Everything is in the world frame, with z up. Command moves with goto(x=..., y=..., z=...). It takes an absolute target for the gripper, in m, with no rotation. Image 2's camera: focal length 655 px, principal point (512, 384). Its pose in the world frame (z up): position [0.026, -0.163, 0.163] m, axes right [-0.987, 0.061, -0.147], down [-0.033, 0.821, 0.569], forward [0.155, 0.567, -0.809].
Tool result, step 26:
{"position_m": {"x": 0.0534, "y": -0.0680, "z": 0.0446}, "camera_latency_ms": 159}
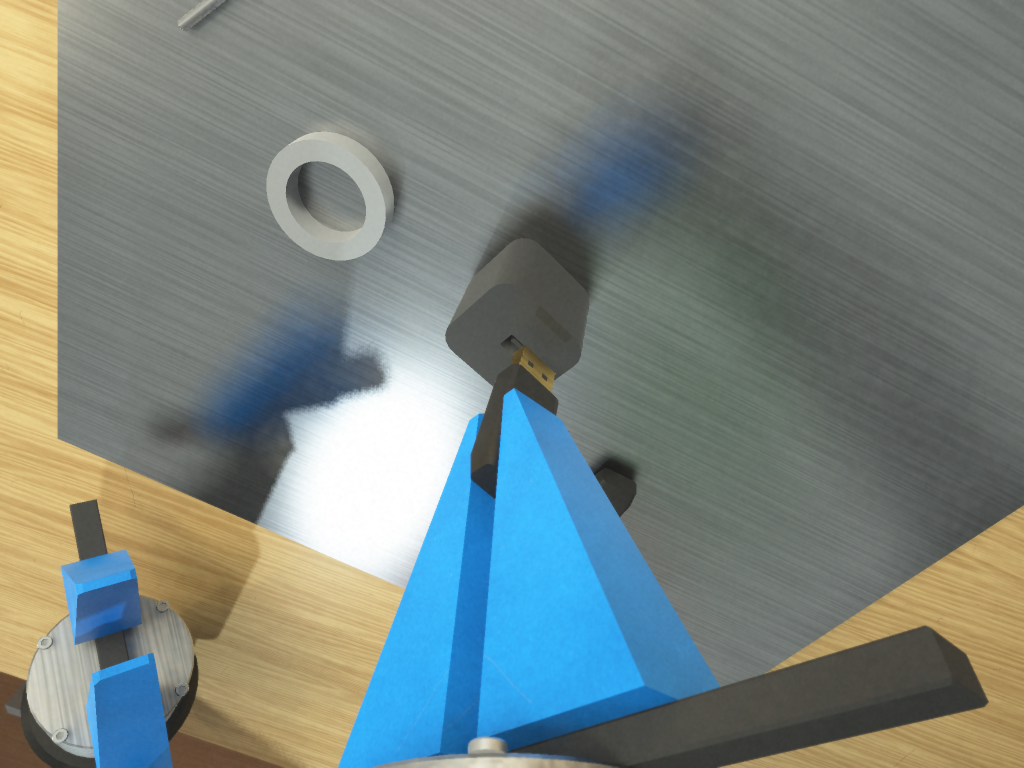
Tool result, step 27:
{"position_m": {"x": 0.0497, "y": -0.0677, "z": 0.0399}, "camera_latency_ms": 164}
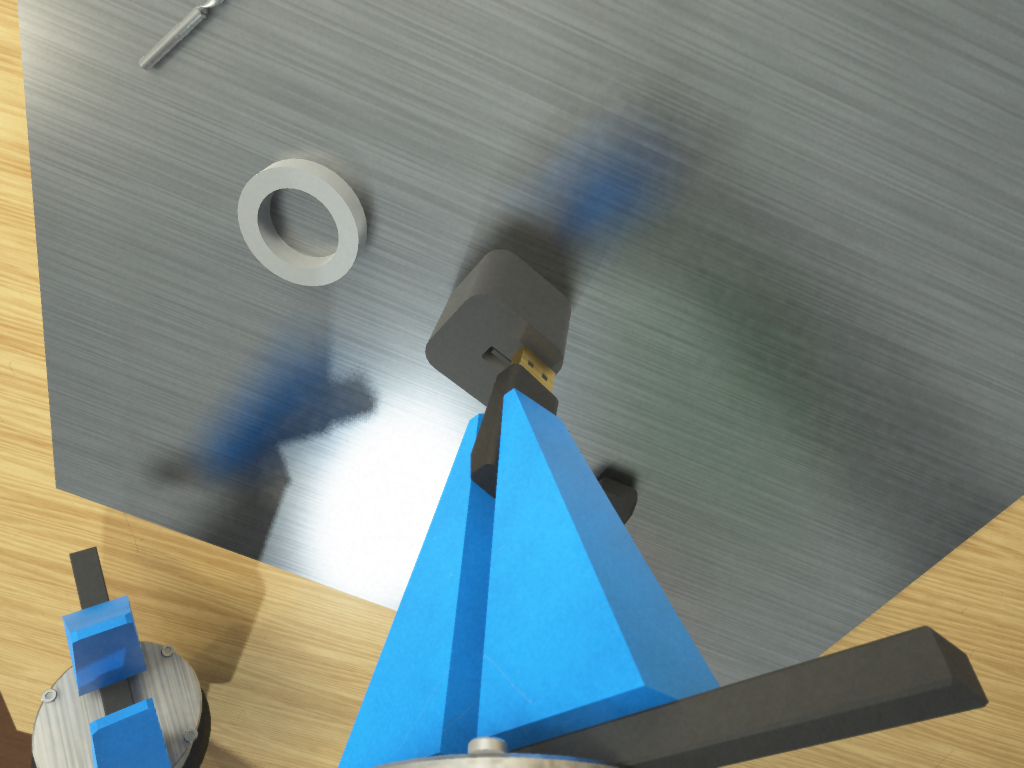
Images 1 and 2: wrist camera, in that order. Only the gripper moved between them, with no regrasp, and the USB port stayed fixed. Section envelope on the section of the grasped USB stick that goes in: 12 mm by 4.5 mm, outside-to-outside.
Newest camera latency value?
164 ms
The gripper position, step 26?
{"x": 0.0534, "y": -0.0680, "z": 0.0446}
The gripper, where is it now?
{"x": 0.0497, "y": -0.0677, "z": 0.0399}
